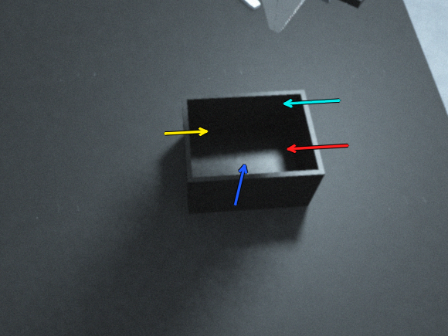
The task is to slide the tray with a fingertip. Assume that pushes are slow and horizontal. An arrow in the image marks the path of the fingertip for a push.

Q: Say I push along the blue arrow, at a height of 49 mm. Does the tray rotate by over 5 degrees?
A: No
